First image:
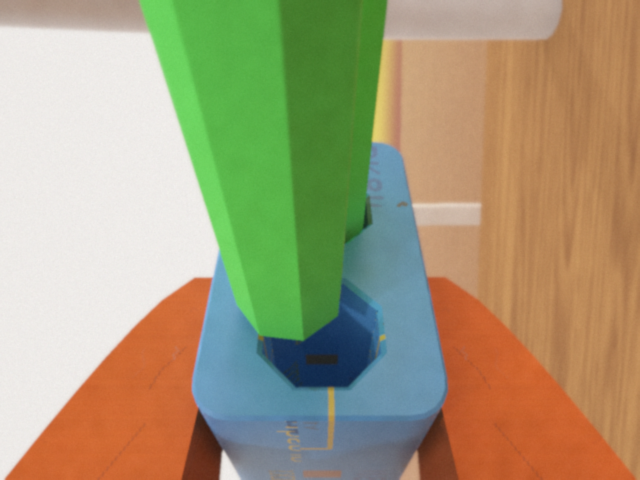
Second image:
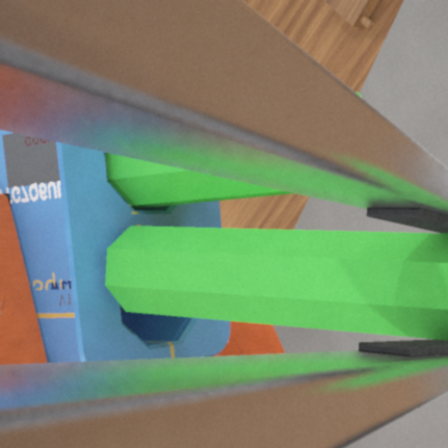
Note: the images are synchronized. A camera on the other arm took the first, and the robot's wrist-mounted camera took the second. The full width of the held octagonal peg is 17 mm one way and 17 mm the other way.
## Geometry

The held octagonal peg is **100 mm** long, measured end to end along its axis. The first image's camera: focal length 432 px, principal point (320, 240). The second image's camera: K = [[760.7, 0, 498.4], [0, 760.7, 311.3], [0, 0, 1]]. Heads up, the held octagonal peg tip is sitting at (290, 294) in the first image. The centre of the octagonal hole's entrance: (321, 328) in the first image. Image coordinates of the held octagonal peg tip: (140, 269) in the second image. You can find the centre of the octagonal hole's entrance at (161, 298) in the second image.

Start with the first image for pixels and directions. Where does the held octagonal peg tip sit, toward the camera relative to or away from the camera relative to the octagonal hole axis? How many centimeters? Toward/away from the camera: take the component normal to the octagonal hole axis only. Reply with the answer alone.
Away, 0.66 cm

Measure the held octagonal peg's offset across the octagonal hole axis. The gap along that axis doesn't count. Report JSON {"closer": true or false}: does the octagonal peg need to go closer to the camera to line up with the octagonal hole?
{"closer": true}

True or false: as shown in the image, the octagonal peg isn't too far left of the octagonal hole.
False

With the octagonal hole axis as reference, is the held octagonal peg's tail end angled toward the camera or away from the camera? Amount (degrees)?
Toward, 4°

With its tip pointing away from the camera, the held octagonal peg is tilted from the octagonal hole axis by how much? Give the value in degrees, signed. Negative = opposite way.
4

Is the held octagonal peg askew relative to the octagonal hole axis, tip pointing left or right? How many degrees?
0°
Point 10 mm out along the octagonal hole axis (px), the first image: (321, 294)
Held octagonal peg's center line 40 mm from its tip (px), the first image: (268, 91)
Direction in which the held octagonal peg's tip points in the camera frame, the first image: [0.00, 0.60, 0.80]
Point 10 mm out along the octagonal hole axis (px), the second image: (197, 297)
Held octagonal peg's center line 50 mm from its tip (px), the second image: (344, 281)
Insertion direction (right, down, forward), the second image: [-0.91, 0.01, 0.42]
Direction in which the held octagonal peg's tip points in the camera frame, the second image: [-0.91, -0.06, 0.41]
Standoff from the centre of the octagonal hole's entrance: 0.07 cm
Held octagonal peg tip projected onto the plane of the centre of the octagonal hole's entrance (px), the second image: (137, 269)
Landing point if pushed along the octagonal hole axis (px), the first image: (290, 296)

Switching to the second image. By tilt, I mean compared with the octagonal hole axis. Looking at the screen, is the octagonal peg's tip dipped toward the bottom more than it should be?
No

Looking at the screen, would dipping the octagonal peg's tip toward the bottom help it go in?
Yes
